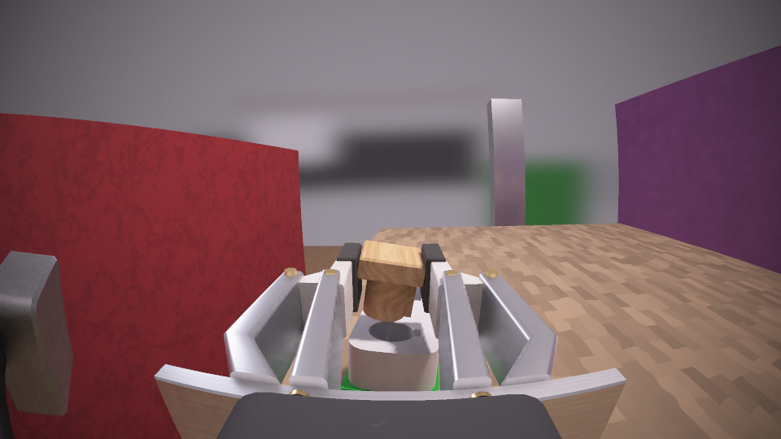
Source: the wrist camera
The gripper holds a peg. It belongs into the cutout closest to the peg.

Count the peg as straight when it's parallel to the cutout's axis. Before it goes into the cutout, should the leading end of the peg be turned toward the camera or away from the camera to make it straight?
toward

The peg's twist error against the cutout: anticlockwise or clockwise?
The twist error is anticlockwise.

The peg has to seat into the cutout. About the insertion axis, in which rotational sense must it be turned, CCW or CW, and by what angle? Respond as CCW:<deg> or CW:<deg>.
CW:7

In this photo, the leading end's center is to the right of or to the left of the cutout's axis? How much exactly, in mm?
Left, 5 mm

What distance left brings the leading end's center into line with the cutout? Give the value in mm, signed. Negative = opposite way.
-5

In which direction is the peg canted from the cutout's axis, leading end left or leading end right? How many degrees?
Left, 6°

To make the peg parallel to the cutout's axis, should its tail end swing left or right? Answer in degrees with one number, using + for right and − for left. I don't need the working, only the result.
-6

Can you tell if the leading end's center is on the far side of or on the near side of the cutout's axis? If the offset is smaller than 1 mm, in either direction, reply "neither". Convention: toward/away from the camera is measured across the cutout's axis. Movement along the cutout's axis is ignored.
Far side

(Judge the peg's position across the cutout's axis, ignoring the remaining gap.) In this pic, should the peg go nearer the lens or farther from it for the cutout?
Nearer
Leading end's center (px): [383, 311]
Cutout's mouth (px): [392, 330]
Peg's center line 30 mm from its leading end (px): [392, 254]
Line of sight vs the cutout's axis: 63°
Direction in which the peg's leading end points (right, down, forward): [-0.15, 0.97, 0.21]
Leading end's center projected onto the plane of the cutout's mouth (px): [382, 326]
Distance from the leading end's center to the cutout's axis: 7 mm
